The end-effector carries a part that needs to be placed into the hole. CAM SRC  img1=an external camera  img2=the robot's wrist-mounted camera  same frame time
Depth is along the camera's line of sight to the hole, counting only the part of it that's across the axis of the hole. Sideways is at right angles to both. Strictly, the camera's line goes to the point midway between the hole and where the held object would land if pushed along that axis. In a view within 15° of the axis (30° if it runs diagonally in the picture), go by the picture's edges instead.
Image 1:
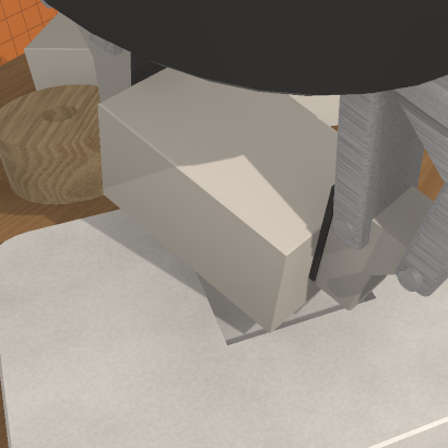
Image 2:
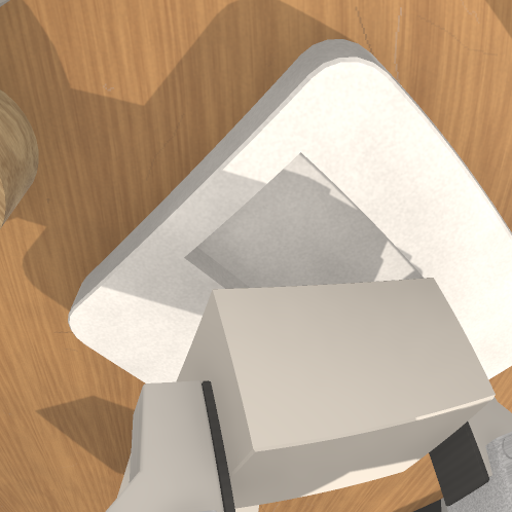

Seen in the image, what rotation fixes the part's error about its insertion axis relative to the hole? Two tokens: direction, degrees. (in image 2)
clockwise 29
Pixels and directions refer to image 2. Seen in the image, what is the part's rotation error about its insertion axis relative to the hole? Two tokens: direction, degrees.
anticlockwise 29
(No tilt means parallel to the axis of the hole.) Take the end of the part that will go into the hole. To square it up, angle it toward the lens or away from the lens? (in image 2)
Away from the lens
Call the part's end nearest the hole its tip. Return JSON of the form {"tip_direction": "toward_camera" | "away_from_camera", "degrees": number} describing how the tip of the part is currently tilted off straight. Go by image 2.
{"tip_direction": "toward_camera", "degrees": 12}
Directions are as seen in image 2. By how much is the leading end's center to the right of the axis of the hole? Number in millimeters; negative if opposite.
-4.6
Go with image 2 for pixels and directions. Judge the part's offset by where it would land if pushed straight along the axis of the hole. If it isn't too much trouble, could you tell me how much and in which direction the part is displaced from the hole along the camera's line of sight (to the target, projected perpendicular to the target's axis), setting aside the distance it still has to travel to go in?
3.8 mm away from the camera
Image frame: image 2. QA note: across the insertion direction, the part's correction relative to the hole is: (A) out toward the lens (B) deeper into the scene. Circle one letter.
A
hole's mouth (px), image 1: (267, 253)
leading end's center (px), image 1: (237, 224)
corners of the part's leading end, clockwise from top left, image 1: (103, 195), (209, 130), (364, 251), (269, 334)
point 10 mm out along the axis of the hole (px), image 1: (262, 219)
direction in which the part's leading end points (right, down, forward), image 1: [-0.26, 0.61, 0.75]
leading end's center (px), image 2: (306, 335)
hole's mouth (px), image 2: (324, 282)
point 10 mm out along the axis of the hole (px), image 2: (327, 316)
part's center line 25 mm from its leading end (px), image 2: (344, 448)
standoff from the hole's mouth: 10.9 mm
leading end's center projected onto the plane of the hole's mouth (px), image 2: (304, 297)
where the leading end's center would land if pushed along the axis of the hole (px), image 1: (243, 261)
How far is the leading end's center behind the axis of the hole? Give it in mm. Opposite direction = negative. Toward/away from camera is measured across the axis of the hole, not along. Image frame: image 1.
-1.6
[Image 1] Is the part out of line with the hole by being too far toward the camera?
Yes
